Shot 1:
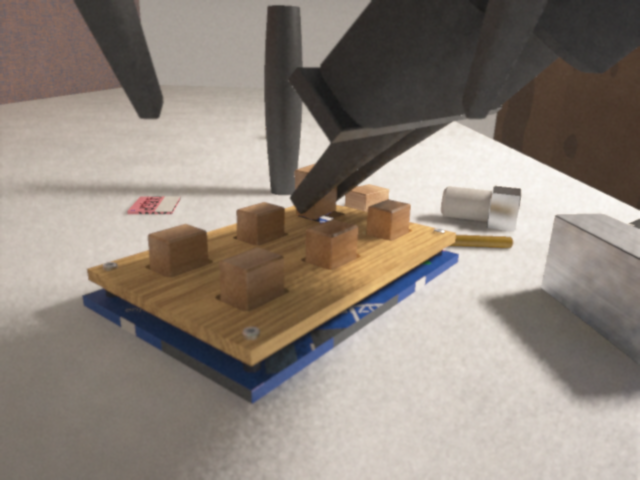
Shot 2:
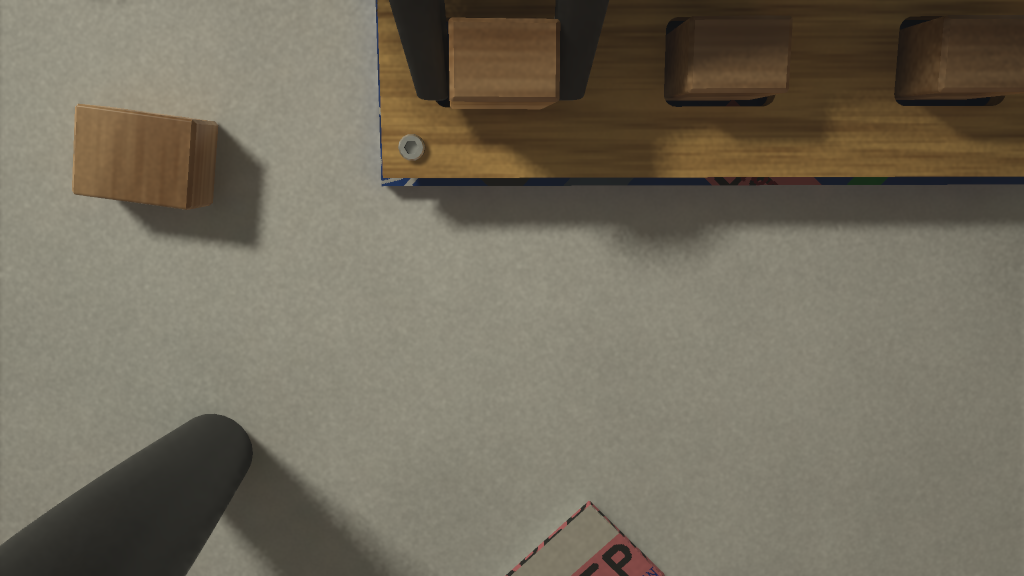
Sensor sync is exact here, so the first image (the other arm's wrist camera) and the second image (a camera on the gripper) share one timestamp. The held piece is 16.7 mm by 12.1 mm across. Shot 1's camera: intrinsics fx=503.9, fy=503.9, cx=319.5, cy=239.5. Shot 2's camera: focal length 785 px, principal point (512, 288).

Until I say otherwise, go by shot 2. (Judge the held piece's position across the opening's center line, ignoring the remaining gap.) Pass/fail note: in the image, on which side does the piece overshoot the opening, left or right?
Right

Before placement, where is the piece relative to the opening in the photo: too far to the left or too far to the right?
It's too far to the right.

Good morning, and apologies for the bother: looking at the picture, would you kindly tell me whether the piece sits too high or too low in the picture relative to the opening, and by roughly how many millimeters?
Too low, by 2.0 mm

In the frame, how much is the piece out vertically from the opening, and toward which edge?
2.0 mm, toward the bottom edge

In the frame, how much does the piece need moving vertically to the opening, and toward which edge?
2.0 mm, toward the top edge

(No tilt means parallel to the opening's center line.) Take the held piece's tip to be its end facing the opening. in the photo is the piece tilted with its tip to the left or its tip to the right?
left

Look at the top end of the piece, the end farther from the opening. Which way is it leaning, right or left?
Right
